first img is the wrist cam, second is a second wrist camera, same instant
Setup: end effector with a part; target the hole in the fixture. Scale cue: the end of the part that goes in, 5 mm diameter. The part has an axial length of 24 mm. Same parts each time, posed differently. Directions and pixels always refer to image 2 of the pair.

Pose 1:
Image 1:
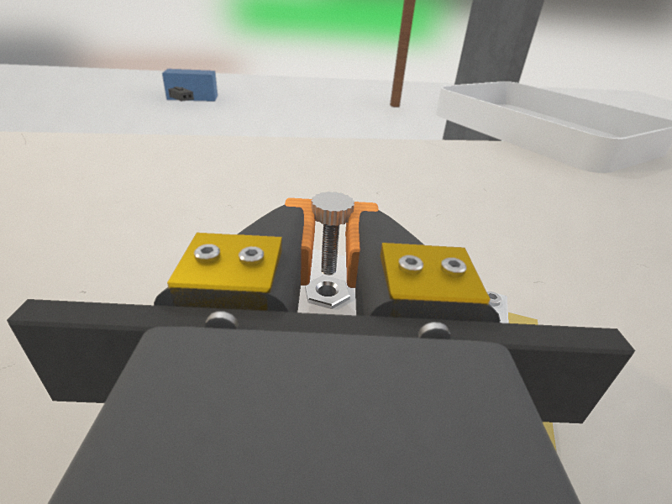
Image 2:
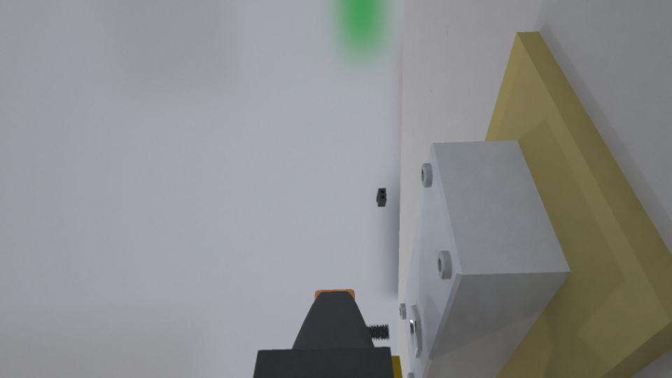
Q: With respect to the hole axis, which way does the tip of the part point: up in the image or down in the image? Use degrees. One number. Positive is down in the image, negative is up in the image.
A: 0
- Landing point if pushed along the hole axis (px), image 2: (412, 331)

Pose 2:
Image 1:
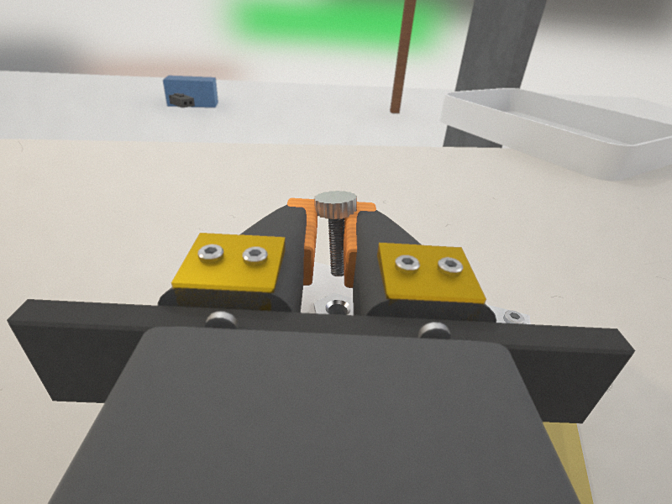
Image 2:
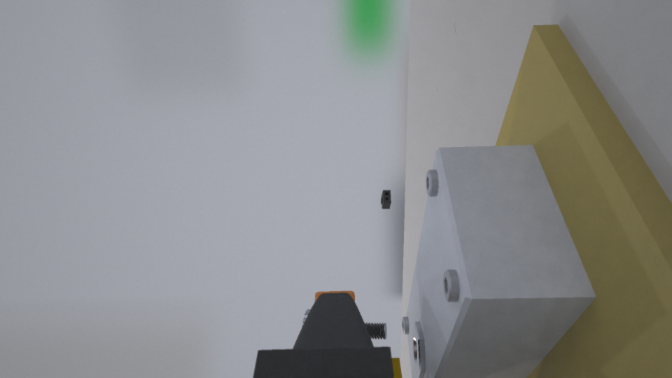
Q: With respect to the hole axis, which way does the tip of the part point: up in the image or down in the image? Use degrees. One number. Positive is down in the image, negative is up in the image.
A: 2
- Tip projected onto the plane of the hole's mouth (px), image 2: (411, 330)

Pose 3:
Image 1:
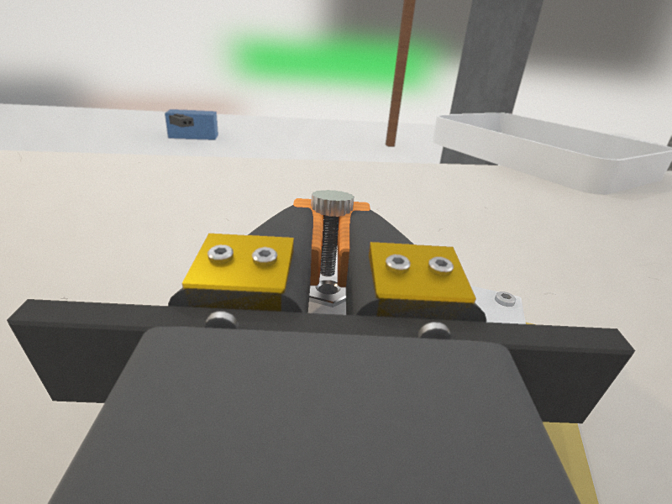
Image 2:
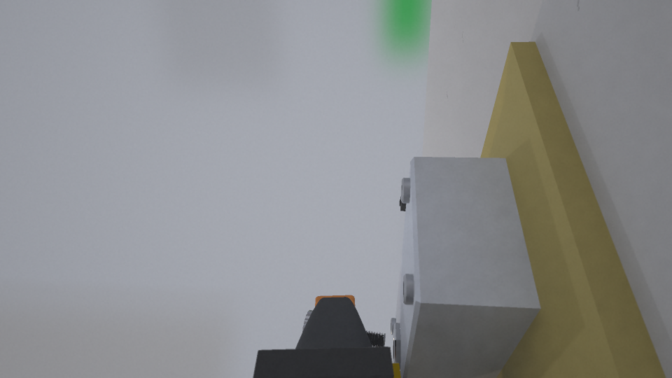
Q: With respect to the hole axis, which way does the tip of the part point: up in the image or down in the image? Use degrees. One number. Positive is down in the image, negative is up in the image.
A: 5
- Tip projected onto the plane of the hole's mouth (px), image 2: (393, 341)

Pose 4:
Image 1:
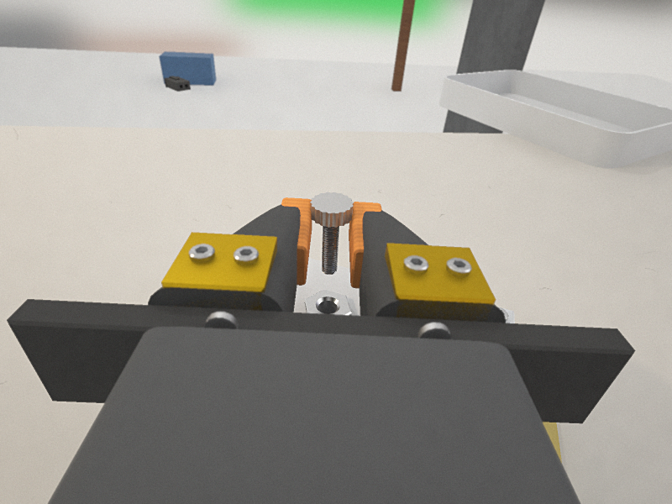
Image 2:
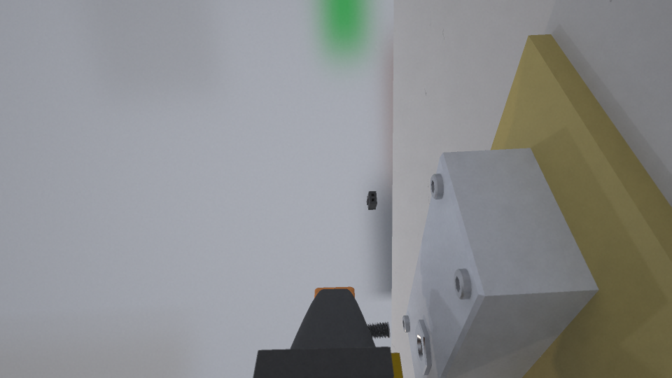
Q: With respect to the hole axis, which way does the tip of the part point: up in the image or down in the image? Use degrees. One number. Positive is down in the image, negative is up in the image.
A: -1
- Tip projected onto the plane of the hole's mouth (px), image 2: (415, 328)

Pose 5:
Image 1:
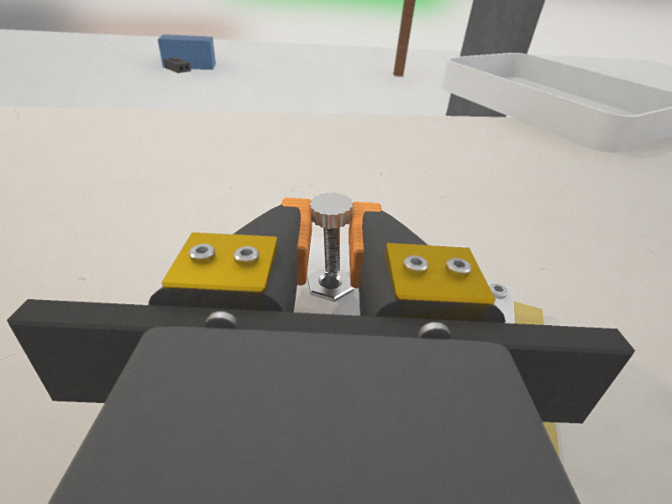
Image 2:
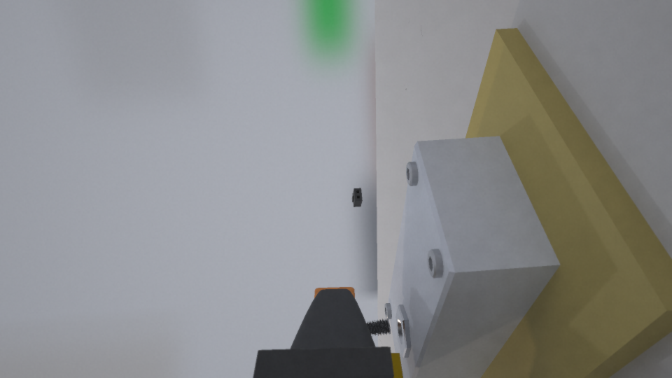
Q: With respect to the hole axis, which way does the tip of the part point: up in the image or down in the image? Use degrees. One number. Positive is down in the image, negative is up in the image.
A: -3
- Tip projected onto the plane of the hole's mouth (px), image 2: (398, 325)
